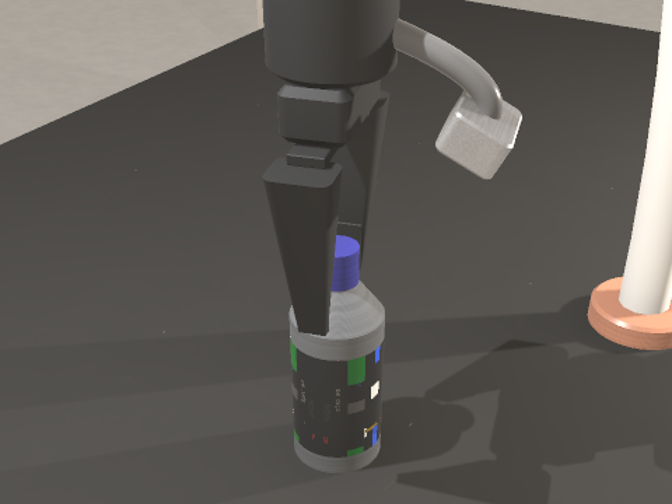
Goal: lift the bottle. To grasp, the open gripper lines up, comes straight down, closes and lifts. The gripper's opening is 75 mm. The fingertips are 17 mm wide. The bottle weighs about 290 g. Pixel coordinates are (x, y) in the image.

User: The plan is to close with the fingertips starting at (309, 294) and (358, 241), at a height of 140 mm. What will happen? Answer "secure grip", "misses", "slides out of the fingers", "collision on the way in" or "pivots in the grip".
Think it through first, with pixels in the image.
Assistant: Way in: clear.
The fingers overlap it by 24 mm from their tips.
Width at the pads: 30 mm
Once gripped, the pads press on it head-on.
Weight: about 290 g
Center of mass: (337, 370), 8 mm horizontally from the middle of where it's gripped
The pads can hold that.
Answer: secure grip
